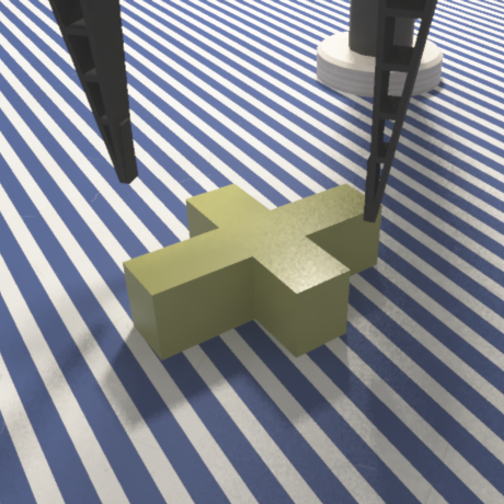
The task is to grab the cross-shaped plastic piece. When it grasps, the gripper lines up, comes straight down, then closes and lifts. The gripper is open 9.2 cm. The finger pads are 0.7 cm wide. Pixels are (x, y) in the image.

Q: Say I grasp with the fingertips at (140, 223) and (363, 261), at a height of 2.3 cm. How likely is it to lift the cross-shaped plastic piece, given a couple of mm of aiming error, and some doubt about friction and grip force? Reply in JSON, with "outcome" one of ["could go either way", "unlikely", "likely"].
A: {"outcome": "likely"}
